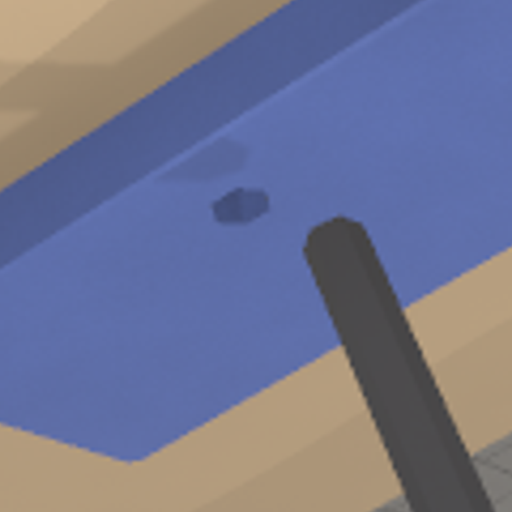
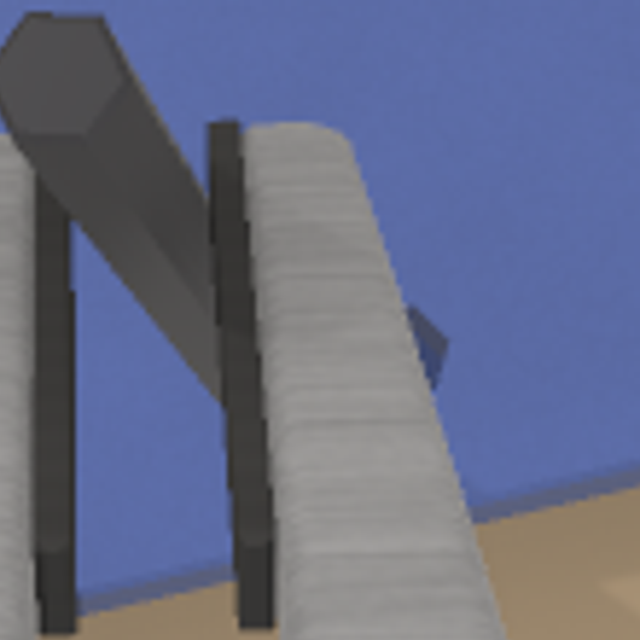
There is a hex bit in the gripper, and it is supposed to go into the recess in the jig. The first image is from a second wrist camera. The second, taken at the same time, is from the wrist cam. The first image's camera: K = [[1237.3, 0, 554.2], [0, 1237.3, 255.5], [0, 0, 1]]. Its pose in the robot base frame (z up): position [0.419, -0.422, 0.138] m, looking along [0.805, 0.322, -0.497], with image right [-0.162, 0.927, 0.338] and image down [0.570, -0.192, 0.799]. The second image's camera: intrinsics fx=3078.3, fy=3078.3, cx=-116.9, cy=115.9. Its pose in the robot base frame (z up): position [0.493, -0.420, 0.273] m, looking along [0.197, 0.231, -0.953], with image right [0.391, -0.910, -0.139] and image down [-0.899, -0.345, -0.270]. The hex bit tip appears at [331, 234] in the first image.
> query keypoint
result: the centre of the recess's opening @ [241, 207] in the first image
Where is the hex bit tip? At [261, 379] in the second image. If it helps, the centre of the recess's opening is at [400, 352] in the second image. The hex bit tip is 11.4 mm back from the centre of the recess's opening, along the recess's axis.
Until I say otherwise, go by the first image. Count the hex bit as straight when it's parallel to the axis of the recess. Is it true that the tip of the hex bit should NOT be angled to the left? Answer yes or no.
yes

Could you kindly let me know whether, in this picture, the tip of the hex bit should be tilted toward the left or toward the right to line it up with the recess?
The tip should be tilted toward the right.

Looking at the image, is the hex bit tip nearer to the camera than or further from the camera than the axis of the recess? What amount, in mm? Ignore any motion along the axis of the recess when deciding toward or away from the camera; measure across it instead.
nearer, 6 mm

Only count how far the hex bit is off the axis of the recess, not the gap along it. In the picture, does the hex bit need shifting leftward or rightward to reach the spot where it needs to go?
It needs shifting leftward.

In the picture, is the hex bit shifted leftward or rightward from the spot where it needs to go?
It's shifted rightward.

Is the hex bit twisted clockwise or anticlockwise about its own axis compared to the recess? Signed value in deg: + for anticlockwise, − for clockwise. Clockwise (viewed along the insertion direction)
-19

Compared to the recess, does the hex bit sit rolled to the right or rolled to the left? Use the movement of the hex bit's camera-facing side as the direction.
right

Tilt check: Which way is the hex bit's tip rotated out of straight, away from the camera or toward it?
The tip is rotated 2° away from the camera.

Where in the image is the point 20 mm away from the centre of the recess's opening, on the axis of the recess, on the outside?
[280, 352]

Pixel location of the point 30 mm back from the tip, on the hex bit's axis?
[434, 468]

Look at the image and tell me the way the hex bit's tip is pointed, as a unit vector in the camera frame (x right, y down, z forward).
[-0.42, -0.75, 0.51]

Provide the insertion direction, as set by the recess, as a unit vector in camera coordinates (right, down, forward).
[-0.34, -0.80, 0.50]

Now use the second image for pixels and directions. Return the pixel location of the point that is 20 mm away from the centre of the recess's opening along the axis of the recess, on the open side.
[406, 293]

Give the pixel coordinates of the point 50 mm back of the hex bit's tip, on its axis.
[154, 222]

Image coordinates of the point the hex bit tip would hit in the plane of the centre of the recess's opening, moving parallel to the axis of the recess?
[264, 409]

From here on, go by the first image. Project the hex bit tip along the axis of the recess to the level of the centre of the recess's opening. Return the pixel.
[306, 154]
